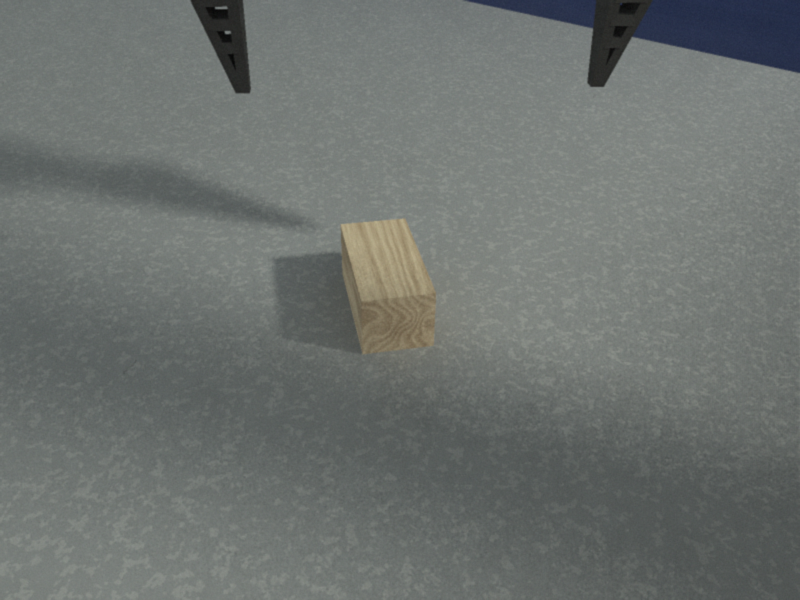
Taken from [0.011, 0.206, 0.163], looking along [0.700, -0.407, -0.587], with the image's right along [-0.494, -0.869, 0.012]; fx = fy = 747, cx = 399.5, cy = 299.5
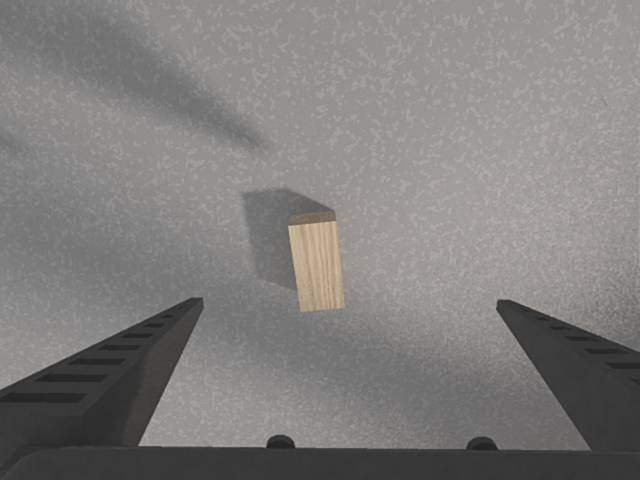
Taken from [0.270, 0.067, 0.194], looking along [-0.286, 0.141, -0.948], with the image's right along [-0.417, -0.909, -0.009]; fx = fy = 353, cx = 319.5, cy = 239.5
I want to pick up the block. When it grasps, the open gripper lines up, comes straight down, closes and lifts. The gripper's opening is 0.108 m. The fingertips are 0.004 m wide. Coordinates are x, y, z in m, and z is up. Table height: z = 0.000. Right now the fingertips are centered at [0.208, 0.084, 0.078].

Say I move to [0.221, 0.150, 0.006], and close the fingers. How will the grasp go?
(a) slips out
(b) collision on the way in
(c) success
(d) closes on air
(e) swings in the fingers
b

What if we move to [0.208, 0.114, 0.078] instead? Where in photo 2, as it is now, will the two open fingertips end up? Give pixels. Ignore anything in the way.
[135, 331] and [418, 333]

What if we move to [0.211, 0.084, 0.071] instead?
[207, 285] and [487, 287]
